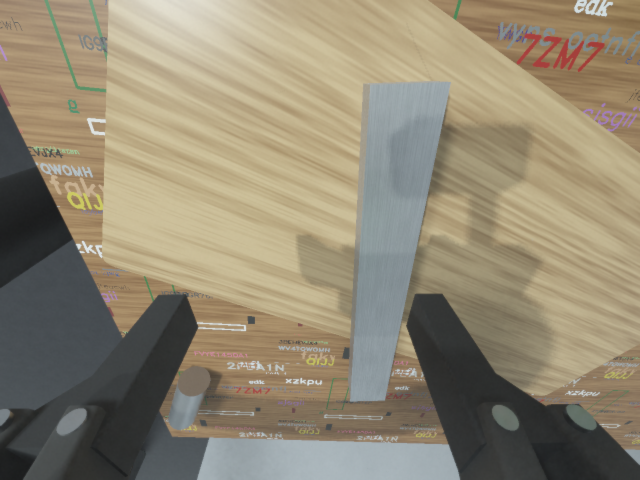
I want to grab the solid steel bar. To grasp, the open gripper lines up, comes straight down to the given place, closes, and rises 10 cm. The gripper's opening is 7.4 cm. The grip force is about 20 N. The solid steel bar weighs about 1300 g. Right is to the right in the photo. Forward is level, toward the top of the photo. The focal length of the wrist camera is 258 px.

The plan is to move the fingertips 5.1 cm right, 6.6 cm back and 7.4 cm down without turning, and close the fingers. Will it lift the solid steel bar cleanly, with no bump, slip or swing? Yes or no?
Yes

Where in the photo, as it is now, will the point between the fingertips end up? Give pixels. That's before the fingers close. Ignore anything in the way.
(380, 294)

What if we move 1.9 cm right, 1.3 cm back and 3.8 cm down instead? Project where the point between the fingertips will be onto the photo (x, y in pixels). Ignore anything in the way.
(345, 271)
